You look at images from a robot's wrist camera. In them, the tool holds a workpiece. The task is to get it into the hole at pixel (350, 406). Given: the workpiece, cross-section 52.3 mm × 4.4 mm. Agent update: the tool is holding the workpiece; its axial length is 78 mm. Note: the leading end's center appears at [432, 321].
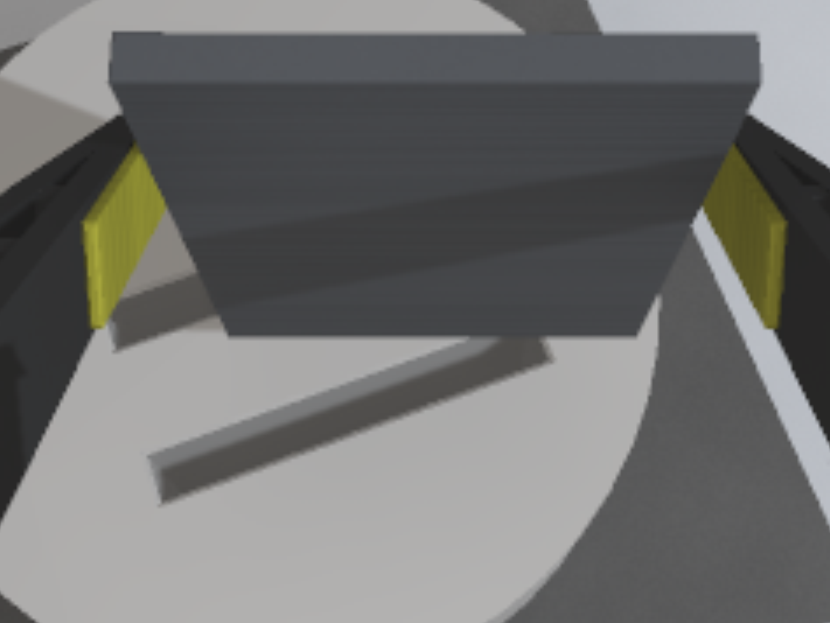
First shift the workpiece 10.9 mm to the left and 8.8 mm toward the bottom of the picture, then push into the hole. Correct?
No. Roll the workpiece 20.4° anticlockwise, as seen from its upper end. Then make that move, and slide it straight in.
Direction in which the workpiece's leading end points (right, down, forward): [0.00, 0.36, 0.93]
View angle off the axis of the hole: 13.0°
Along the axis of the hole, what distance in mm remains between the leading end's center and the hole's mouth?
Hard to tell from nearly end-on: about 0 to 21 mm. A side view would help.
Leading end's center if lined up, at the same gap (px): [346, 388]
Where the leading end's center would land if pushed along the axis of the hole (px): [432, 342]
